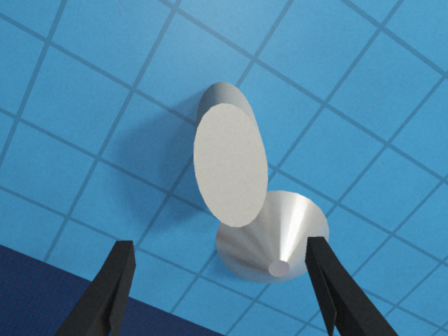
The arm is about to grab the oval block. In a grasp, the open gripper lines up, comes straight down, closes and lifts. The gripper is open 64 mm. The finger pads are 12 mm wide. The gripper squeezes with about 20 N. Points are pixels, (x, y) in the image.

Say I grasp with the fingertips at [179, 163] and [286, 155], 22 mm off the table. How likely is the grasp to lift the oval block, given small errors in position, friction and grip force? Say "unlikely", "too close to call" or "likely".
likely
